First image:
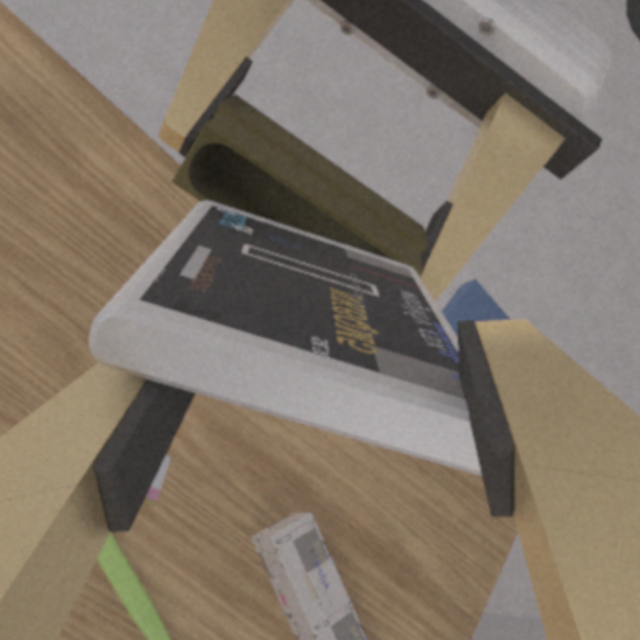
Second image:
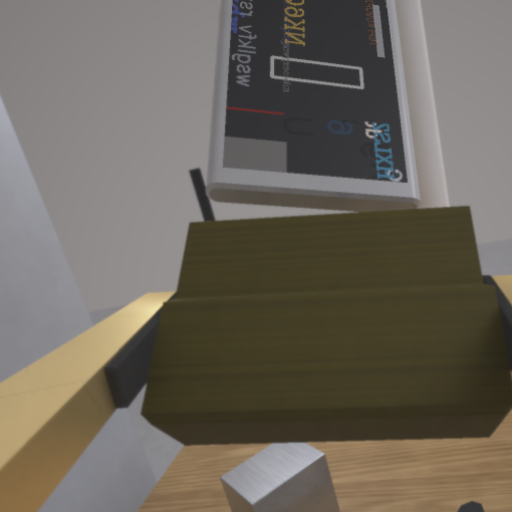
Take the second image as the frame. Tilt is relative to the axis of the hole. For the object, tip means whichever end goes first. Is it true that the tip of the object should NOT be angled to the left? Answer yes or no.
no
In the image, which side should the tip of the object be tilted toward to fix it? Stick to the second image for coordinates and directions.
Left
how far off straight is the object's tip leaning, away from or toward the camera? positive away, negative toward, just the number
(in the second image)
+7°
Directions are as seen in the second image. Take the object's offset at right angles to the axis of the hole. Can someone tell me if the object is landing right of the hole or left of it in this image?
It's landing left of it.
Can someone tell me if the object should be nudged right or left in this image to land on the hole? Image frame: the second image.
It should be nudged right.
